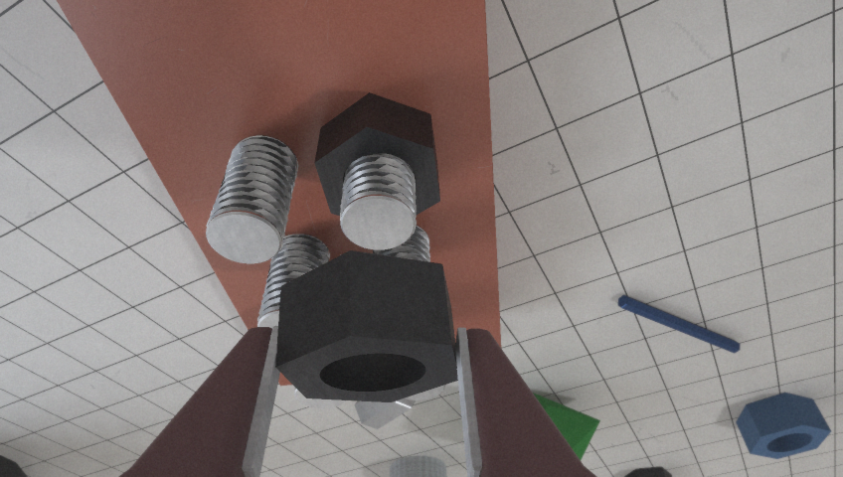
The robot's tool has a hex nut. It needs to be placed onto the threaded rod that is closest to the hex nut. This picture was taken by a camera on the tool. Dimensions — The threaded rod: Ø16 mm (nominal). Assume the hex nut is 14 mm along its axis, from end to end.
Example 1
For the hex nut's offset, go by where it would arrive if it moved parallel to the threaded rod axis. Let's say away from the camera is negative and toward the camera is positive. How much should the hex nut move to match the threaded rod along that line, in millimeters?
-6.7 mm
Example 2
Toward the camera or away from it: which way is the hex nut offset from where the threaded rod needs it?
Toward
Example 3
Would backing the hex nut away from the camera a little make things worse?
No
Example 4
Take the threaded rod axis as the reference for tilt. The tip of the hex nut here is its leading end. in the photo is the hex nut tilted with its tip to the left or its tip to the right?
left
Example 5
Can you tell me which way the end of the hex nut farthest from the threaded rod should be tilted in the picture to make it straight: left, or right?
Left
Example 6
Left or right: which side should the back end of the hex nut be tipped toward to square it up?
Left
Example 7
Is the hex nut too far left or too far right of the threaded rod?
left
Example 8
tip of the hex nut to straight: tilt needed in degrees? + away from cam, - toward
+11°
